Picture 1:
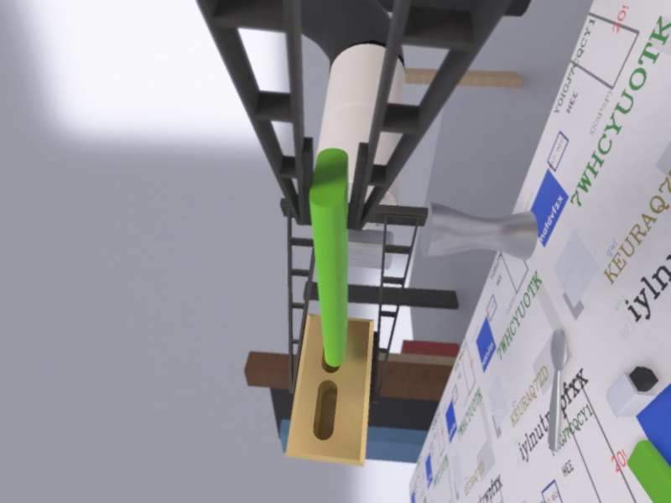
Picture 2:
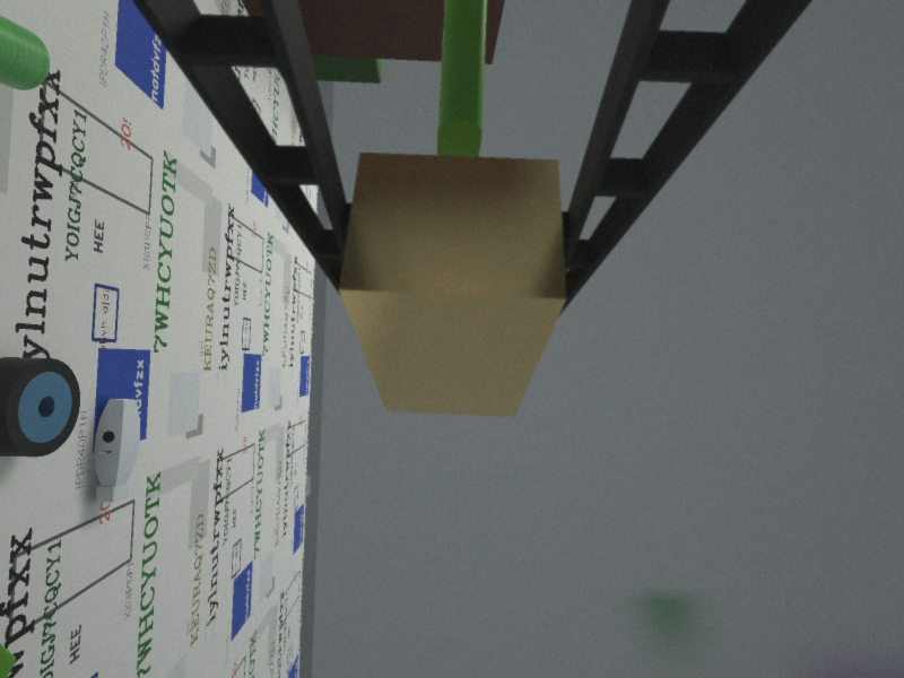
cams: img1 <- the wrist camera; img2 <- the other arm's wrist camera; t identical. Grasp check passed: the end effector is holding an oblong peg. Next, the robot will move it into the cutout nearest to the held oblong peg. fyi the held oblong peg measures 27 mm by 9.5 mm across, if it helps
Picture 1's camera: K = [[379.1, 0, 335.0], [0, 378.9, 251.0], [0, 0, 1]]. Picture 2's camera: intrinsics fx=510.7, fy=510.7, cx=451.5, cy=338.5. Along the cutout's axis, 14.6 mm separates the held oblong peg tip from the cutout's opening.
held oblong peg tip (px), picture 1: [336, 340]
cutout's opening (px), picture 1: [332, 346]
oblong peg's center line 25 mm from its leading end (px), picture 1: [335, 313]
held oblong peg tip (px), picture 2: [458, 156]
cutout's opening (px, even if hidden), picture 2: [467, 206]
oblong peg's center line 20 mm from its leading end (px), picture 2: [461, 80]
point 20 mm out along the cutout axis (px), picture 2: [470, 137]
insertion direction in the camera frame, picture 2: [-0.04, 0.91, -0.41]
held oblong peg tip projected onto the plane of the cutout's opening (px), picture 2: [455, 207]
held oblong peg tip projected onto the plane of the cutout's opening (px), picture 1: [337, 347]
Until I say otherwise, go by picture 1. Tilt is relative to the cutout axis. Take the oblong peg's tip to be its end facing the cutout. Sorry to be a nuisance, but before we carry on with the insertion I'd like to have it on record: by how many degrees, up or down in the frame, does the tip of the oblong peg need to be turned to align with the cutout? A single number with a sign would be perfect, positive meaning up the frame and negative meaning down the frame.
+13°
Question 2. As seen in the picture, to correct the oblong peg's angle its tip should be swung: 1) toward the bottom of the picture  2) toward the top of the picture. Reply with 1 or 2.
2
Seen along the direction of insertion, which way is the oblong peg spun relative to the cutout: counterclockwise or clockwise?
It's spun counterclockwise.
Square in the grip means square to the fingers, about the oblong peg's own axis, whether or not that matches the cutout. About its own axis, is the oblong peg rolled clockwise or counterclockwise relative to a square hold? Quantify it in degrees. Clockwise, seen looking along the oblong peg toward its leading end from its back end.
1 degree clockwise
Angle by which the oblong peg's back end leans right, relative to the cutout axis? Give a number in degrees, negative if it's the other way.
+1
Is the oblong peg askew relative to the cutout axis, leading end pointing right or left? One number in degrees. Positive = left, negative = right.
+1
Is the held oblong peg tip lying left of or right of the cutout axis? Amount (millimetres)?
2.5 mm right
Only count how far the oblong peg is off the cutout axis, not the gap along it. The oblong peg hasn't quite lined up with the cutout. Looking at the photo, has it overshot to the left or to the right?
It has overshot to the right.
